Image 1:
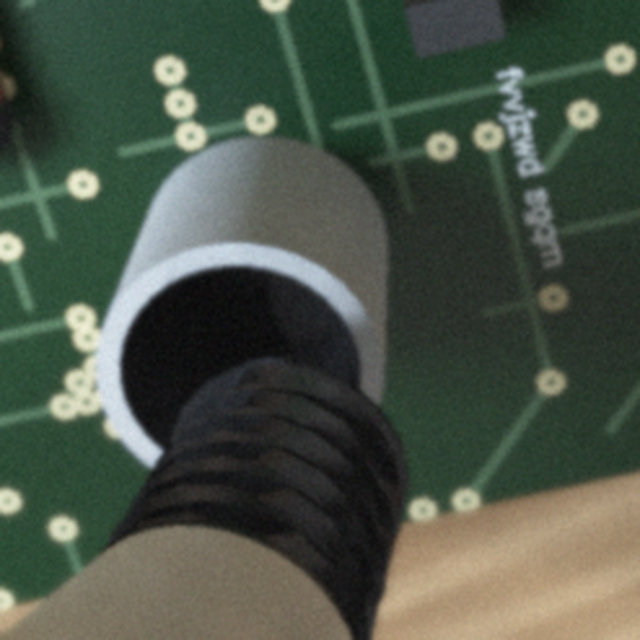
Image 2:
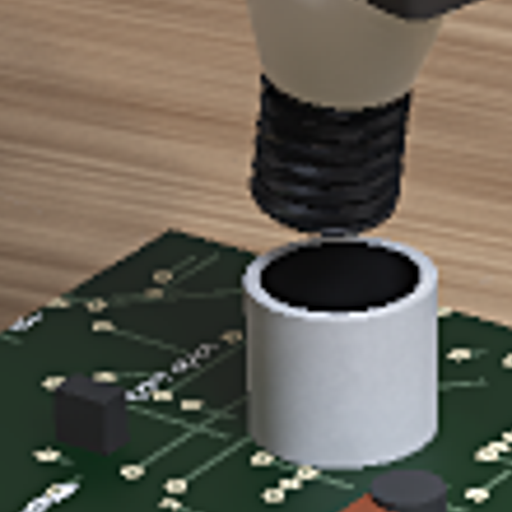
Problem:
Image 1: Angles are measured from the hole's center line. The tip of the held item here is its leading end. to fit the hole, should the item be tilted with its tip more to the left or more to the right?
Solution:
left

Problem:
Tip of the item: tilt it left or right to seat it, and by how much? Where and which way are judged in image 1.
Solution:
Left by 11°

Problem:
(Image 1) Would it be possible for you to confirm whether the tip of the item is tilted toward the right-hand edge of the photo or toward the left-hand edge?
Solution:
It is tilted toward the right-hand edge.

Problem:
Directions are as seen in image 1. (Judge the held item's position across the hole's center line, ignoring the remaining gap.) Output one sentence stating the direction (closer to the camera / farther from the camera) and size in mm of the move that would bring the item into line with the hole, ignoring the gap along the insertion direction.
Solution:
Move it 0.7 mm closer to the camera.

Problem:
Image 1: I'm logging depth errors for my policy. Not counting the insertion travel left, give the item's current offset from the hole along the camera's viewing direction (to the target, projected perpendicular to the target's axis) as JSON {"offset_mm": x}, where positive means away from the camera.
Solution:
{"offset_mm": 0.7}

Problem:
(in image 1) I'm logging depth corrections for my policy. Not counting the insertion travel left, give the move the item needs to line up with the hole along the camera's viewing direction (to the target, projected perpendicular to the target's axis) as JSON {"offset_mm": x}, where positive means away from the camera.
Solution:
{"offset_mm": -0.7}

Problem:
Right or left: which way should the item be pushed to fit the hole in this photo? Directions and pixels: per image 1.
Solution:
It should be pushed to the left.

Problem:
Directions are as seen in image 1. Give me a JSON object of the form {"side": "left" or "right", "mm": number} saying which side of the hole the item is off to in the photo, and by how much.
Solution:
{"side": "right", "mm": 4.0}
